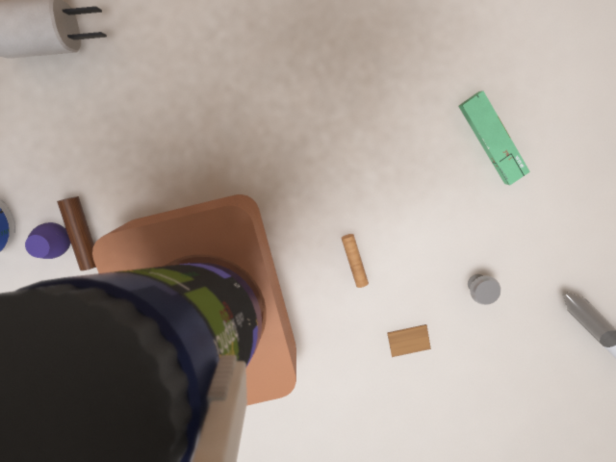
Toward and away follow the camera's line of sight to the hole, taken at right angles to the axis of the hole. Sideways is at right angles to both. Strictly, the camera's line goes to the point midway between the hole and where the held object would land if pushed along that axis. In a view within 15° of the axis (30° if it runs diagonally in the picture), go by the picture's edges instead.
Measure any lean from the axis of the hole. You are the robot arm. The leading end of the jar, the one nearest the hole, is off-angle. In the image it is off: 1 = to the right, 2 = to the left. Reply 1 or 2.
1
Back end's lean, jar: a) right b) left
b
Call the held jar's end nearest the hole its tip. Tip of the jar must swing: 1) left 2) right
1
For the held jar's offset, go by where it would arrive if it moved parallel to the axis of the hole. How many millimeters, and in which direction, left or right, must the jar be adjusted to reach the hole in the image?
1.2 mm, left
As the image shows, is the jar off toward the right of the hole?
Yes
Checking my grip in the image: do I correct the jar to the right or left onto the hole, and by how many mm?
Left, 1.2 mm
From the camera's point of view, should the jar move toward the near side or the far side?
Toward the far side.
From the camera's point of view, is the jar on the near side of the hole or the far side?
The near side.
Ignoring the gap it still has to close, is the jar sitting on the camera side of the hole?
Yes
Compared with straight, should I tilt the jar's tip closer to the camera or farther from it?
Closer to the camera.
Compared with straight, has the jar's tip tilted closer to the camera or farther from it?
Farther from the camera.
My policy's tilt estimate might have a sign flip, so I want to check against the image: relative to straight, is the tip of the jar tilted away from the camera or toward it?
The tip is tilted away from the camera.
